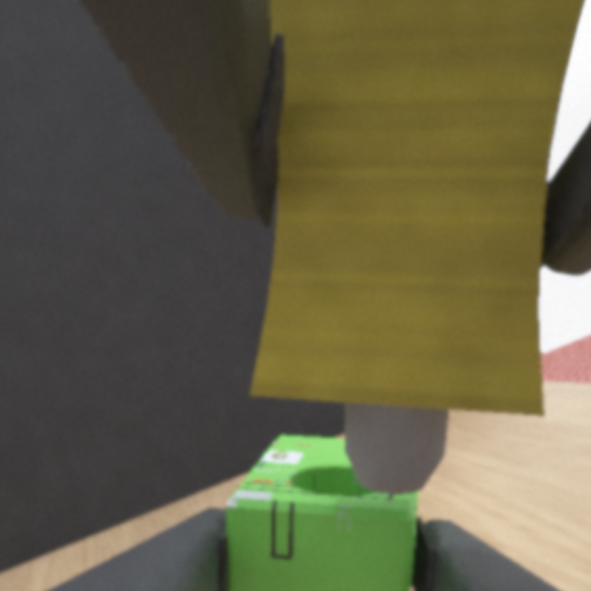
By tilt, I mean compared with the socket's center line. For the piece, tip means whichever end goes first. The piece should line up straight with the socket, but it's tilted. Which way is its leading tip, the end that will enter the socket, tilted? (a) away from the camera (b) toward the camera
a

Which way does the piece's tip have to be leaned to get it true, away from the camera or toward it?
Toward

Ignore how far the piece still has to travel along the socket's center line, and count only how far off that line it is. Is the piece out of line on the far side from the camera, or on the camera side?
On the camera side, 12 mm.

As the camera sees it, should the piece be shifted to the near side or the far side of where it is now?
the far side

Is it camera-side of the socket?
Yes.

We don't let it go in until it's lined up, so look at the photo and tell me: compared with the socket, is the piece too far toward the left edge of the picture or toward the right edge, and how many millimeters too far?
Toward the right edge, 8 mm

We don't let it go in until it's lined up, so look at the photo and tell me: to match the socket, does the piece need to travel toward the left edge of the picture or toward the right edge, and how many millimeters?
Toward the left edge, 8 mm

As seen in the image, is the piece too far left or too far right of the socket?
Too far right
